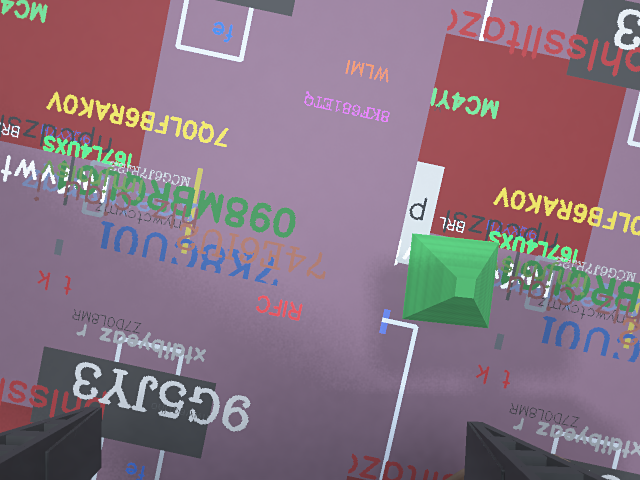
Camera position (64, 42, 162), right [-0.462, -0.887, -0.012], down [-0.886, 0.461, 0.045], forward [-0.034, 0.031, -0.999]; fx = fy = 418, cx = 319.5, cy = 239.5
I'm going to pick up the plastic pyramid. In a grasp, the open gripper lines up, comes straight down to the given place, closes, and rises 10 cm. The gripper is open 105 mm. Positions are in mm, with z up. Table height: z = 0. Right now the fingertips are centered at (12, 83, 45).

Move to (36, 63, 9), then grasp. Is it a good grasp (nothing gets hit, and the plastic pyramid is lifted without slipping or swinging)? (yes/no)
no

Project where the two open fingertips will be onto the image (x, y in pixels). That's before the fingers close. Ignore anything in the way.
(169, 307) and (453, 317)

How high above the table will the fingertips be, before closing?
9 mm
